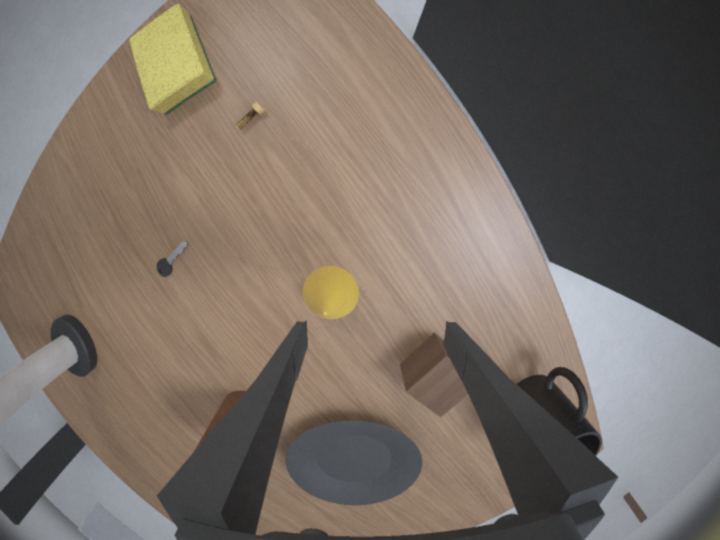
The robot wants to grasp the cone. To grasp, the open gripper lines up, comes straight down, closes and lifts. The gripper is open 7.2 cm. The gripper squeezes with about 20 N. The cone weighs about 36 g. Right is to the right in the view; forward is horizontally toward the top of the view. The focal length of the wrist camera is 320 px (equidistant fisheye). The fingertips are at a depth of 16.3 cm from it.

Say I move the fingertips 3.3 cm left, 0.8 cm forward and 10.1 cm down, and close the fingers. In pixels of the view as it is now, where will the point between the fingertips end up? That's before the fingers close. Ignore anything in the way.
[329, 270]

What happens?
The fingers miss it, and close on air.
